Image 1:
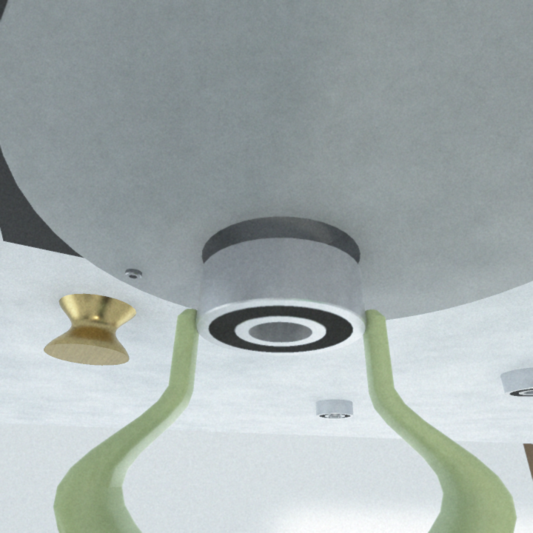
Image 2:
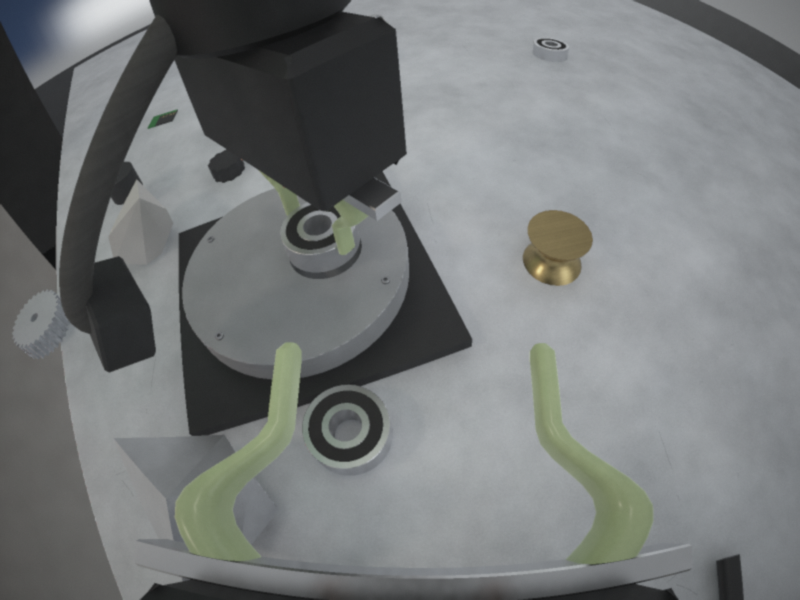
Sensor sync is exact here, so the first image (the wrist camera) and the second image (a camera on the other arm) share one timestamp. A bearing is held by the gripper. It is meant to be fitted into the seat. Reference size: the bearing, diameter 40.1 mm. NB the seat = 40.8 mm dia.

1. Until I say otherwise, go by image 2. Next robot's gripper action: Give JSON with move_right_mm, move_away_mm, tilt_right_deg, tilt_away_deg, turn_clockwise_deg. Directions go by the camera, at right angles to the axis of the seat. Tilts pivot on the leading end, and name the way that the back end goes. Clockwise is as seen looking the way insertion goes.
{"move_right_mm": 0.0, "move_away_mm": 0.0, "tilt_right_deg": 0, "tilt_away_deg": 0, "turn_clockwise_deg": 0}
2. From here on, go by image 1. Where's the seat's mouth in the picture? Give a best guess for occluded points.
[280, 262]
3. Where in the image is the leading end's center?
[280, 279]
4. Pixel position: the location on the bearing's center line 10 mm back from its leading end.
[280, 316]
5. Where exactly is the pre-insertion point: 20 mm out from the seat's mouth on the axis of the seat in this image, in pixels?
[280, 335]
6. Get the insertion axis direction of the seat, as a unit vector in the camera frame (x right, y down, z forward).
[0.02, -0.89, 0.46]
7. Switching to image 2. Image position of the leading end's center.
[323, 243]
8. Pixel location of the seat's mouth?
[324, 249]
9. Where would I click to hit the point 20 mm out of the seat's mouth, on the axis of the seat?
[317, 223]
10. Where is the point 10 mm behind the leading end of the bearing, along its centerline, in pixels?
[319, 230]
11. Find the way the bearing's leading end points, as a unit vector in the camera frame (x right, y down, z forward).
[0.08, 0.57, 0.82]
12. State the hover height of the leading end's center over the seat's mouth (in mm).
5 mm
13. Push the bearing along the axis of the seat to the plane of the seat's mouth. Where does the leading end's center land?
[324, 249]
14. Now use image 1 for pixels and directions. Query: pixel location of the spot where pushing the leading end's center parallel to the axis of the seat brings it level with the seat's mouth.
[280, 262]
